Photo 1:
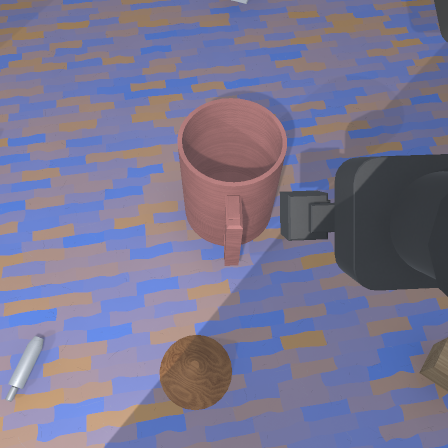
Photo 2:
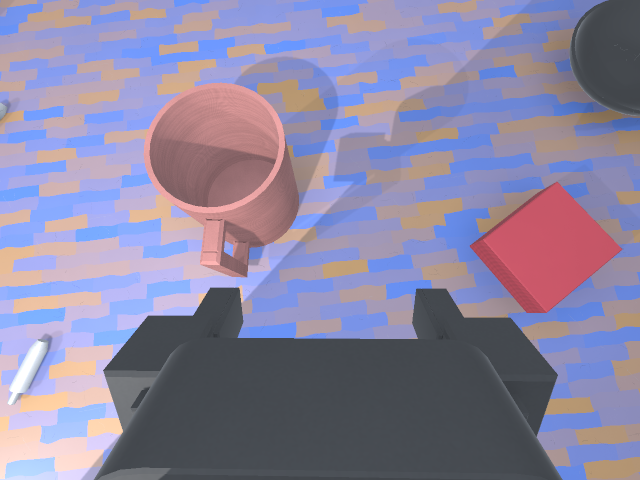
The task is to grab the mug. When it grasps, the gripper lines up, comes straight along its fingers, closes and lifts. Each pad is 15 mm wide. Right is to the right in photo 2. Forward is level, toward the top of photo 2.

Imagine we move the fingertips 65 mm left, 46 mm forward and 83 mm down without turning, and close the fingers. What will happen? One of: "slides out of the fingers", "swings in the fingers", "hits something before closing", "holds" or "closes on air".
holds

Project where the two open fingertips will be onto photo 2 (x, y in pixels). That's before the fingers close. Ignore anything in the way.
[175, 235] and [272, 235]

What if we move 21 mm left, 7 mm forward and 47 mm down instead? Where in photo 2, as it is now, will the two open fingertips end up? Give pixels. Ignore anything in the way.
[224, 292] and [348, 293]

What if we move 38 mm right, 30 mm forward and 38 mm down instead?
[341, 244] and [469, 244]
